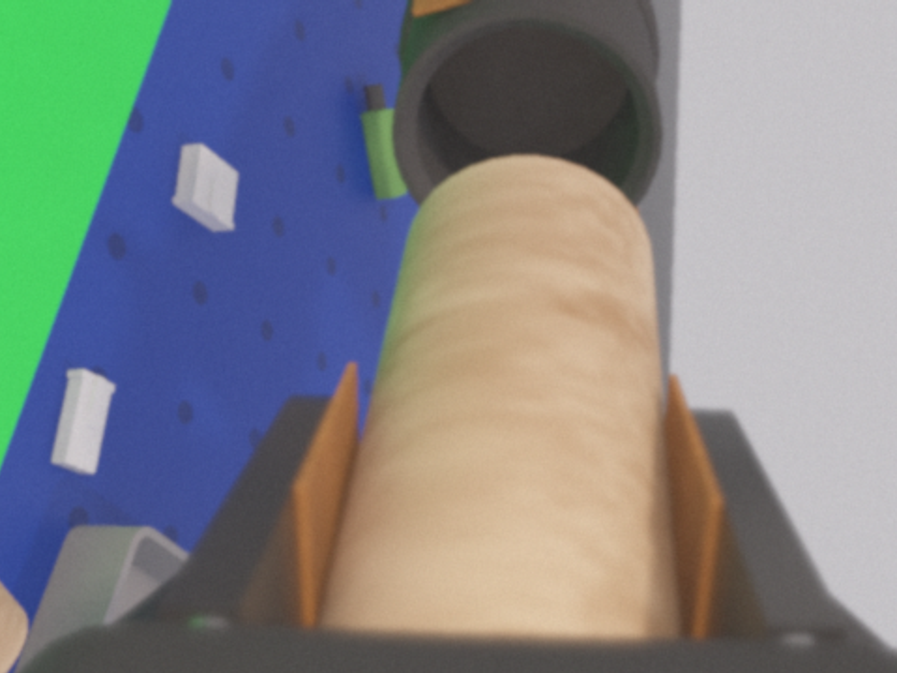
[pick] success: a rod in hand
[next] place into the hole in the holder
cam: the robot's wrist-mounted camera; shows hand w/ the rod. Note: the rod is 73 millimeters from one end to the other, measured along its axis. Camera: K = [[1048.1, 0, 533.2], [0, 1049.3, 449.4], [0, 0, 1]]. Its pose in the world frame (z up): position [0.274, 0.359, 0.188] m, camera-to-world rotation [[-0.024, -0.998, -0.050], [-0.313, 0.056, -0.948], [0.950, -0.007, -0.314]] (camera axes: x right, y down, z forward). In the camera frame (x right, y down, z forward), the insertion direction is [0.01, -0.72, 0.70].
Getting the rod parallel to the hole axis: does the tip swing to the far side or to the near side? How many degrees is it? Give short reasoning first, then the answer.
If it were straight, the rod would be seen about 35° from end-on
It's seen about 34° from end-on
Its tail end leans 35 - 34 = 1° to the near side, so its tip points to the far side
Final answer: 1 degree to the near side
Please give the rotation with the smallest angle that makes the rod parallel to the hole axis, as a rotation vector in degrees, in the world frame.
[1, 0, 2]
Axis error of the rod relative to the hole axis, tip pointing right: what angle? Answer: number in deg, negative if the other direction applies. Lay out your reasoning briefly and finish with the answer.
Tip at [528, 260]
50 mm back along its center line: [506, 558]
If it were straight, that would be at [522, 569]
The difference has a component of 15.7 px left
At about 10.56 px/mm, that's 15.7 / 10.56 = 1.5 mm
Its tail end leans asin(1.5 / 50) = 2° that way, so its tip points right
Final answer: 2
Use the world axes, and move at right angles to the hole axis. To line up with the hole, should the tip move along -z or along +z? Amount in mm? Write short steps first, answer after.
Move right ≈ -0.6 mm, along [-0.05, -0.32, 0.95]
Move to the far side ≈ -2.7 mm, along [-0.73, -0.63, -0.25]
z: -0.6 × 0.95 + -2.7 × -0.25 = 0.1 mm
Final answer: 0.1 mm +z
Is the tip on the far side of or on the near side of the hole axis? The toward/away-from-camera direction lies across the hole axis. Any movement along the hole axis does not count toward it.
far side
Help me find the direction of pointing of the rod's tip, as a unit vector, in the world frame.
[0.65, -0.73, -0.19]
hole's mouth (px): [527, 144]
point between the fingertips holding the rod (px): [510, 468]
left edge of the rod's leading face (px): [422, 256]
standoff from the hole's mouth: 24.3 mm
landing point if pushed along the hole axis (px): [530, 161]
